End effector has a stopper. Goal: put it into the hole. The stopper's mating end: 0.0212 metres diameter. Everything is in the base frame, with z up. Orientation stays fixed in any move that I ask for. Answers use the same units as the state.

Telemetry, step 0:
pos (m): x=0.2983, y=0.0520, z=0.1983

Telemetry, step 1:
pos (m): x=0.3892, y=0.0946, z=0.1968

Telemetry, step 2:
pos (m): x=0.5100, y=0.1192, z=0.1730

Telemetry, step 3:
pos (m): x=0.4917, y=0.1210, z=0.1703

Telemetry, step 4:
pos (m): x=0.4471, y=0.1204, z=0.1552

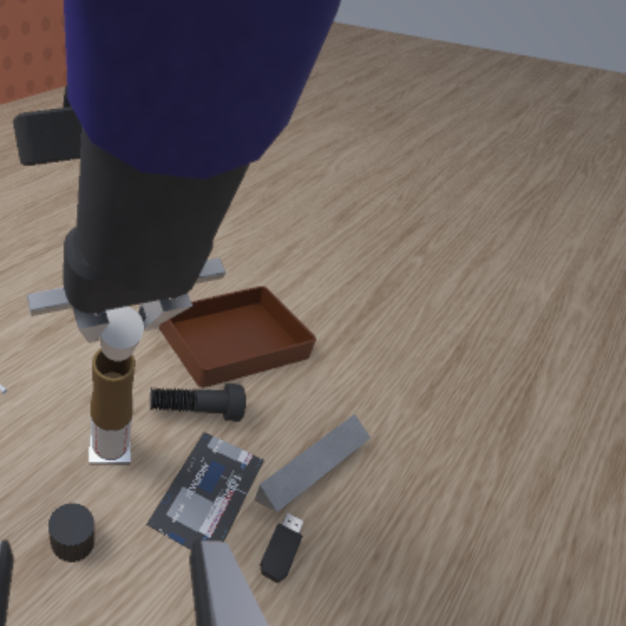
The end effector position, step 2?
x=0.5100, y=0.1192, z=0.1730
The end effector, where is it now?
x=0.4471, y=0.1204, z=0.1552
